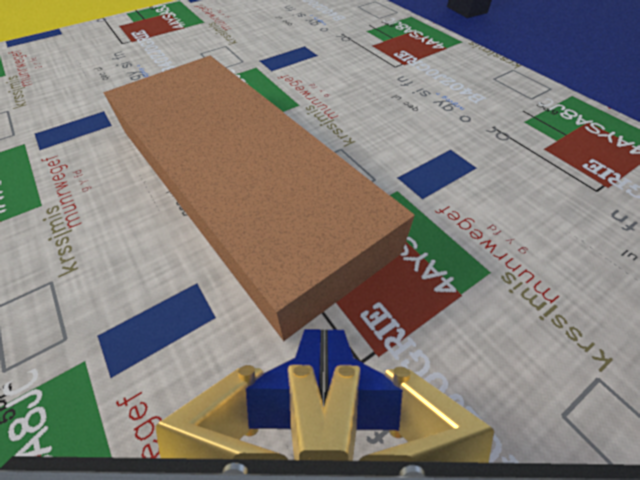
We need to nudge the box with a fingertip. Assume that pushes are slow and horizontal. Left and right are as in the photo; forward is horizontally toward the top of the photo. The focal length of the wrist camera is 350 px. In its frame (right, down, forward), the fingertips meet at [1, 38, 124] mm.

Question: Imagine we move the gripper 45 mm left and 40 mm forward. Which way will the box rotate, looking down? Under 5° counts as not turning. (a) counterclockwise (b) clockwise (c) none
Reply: b
